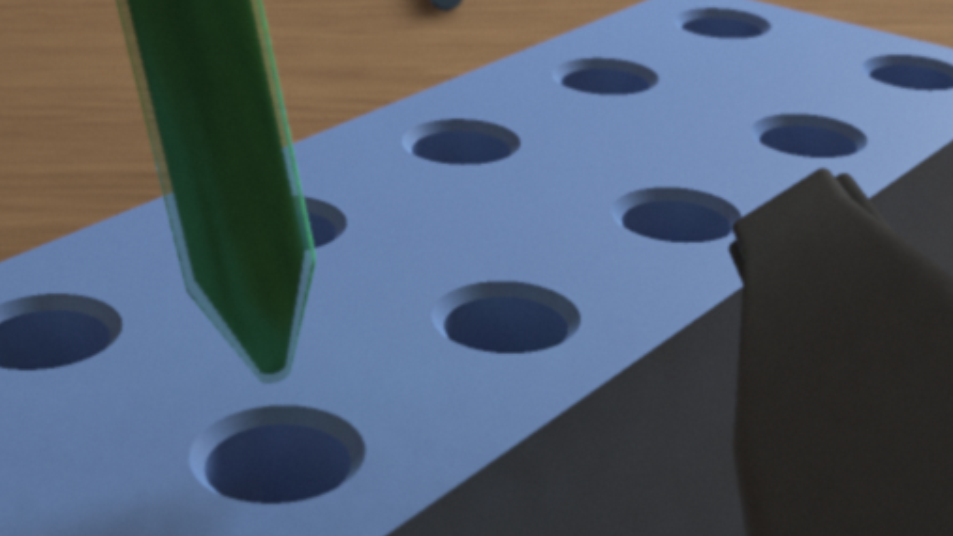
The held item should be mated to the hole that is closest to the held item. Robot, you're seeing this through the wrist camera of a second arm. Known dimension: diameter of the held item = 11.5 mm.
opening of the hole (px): (278, 452)
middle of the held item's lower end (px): (274, 375)
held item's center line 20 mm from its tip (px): (227, 169)
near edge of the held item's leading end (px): (274, 383)
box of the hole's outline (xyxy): [204, 412, 350, 494]
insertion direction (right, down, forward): [-0.03, 0.94, 0.34]
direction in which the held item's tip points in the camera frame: [0.15, 0.93, 0.33]
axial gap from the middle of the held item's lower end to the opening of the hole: 8 mm
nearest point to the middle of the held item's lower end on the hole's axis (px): (276, 377)
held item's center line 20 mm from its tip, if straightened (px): (270, 167)
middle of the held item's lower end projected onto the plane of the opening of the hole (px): (275, 449)

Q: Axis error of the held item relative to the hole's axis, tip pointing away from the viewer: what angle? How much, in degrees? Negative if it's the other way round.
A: -2

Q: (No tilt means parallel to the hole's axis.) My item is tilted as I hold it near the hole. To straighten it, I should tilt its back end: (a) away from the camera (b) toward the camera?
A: b

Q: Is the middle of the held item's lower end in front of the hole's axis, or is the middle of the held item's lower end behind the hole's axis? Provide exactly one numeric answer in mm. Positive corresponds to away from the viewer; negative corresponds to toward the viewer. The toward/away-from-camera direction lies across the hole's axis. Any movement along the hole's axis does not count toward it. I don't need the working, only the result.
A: 0
